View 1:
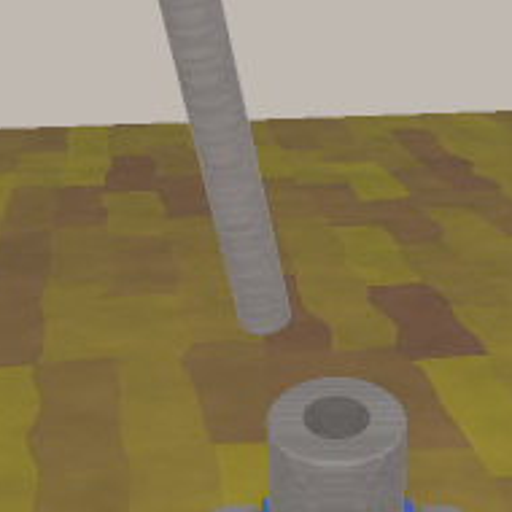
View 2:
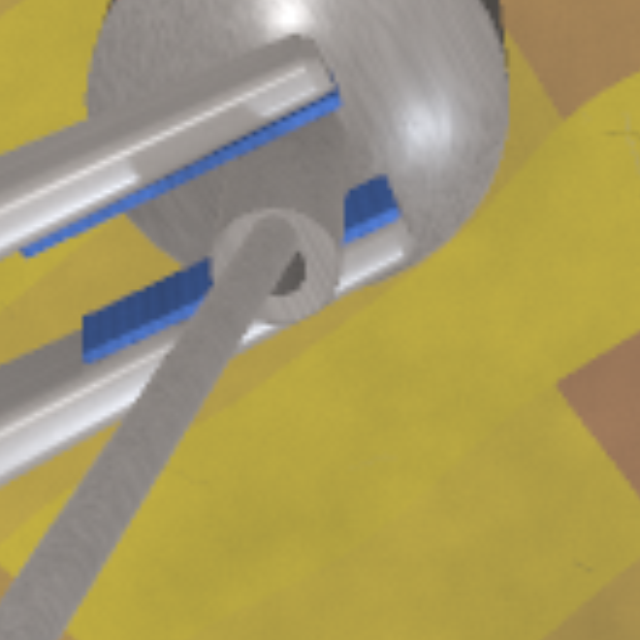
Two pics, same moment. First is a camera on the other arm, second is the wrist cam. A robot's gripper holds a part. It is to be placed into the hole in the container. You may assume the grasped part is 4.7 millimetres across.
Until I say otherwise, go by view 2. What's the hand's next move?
Tilt the part's tail end 10° right and 4° away from the camera, pivoting on its tip. Move the part 7.3 mm away from the camera. Then slide it straight in.
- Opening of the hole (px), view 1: (336, 417)
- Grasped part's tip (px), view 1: (265, 317)
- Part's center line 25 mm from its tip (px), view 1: (209, 80)
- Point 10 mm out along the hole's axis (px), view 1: (336, 326)
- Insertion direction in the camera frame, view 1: [0.00, 0.88, 0.48]
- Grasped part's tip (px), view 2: (274, 239)
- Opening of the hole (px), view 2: (275, 269)
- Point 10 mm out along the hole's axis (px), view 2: (269, 315)
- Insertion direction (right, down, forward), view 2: [0.22, -0.41, 0.88]
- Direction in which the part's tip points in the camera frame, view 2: [0.38, -0.33, 0.86]
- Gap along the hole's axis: 8.5 mm
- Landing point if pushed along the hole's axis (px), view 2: (278, 202)
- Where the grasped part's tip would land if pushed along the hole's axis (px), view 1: (267, 392)
